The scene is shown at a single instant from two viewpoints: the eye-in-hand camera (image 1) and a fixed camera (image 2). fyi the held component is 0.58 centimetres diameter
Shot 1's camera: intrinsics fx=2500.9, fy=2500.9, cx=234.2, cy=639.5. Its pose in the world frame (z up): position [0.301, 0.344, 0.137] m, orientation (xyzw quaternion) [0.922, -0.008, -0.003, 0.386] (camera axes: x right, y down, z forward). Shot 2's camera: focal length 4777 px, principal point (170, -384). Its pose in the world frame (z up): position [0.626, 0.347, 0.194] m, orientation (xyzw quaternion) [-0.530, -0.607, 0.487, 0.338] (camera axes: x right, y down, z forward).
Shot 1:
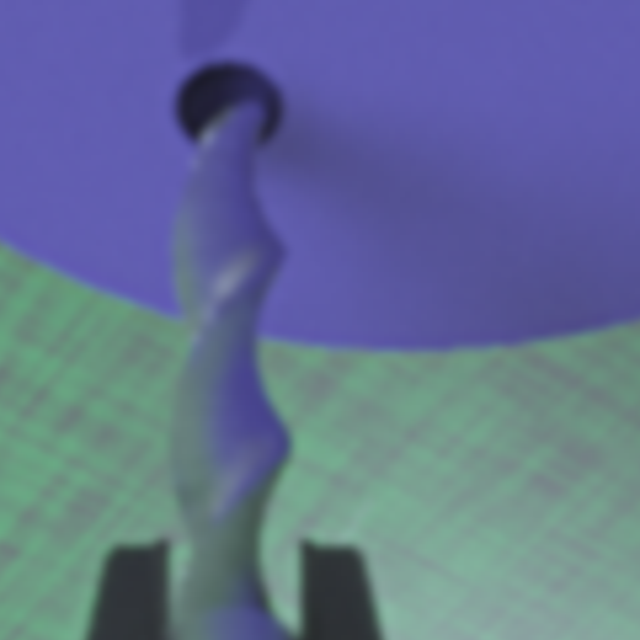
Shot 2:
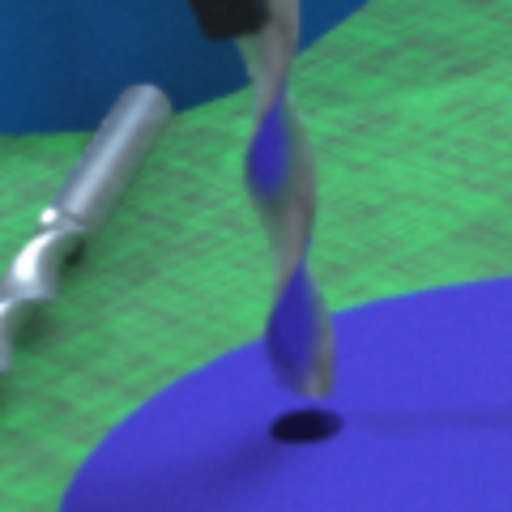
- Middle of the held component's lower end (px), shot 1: (228, 142)
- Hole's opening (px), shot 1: (228, 108)
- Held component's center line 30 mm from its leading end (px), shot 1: (232, 530)
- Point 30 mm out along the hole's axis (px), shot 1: (227, 481)
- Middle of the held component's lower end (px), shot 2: (303, 386)
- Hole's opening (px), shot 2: (306, 426)
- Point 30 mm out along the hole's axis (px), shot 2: (268, 71)
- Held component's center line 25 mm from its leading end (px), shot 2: (271, 91)
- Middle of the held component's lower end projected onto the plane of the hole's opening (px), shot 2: (307, 426)
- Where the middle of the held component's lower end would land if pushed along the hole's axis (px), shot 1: (228, 106)

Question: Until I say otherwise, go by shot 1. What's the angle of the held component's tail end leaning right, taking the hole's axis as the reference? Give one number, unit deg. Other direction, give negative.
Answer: 0

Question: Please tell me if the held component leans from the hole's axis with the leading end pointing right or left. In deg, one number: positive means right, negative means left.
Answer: 0
